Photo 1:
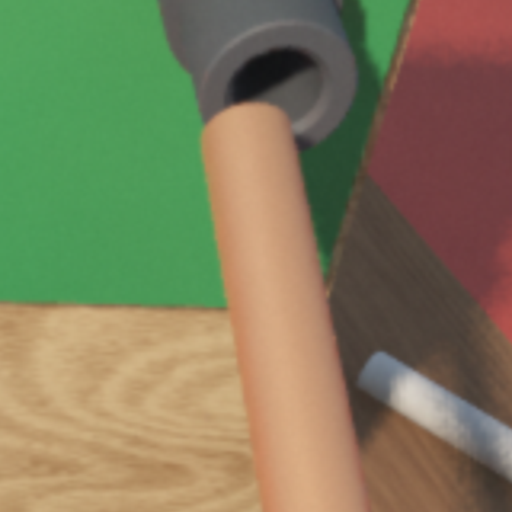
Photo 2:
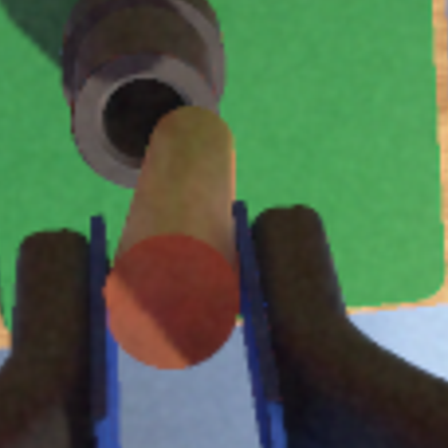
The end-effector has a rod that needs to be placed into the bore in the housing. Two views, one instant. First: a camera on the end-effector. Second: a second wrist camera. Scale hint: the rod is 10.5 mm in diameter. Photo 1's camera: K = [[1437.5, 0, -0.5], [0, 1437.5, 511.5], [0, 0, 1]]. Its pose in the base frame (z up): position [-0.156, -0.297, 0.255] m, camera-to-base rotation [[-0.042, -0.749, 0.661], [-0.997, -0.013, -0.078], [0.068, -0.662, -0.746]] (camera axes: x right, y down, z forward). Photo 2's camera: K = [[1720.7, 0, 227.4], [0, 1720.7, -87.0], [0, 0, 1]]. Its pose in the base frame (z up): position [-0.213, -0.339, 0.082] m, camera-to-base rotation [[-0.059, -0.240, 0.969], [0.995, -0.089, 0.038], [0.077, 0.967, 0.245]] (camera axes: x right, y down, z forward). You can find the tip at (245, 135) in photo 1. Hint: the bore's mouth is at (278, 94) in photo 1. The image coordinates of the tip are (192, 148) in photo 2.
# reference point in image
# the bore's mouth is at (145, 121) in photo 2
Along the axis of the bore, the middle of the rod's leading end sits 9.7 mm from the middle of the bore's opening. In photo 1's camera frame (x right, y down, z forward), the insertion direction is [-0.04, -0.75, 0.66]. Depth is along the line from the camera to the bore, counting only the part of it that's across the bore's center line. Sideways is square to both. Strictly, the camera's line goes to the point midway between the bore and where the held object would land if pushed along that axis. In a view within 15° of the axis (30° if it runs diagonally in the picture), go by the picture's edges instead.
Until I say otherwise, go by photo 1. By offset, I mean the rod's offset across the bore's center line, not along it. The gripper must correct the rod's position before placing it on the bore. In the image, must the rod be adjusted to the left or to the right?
To the right
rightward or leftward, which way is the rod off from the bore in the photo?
leftward
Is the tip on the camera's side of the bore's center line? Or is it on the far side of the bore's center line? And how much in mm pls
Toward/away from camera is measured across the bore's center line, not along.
2.8 mm to the camera's side
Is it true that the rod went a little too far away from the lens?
No
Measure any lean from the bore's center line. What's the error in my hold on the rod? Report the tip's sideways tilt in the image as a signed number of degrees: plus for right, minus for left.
4°
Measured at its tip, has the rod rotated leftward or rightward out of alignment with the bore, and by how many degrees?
Rightward, 4°
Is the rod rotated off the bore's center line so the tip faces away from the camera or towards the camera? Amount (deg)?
13 degrees towards
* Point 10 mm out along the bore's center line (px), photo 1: (292, 142)
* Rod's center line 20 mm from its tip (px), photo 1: (271, 274)
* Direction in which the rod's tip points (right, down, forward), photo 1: [-0.06, -0.88, 0.46]
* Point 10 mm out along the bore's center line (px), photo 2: (146, 150)
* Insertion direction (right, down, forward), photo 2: [-0.06, -0.24, 0.97]
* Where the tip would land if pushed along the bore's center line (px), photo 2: (189, 120)
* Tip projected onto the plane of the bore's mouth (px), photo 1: (233, 89)
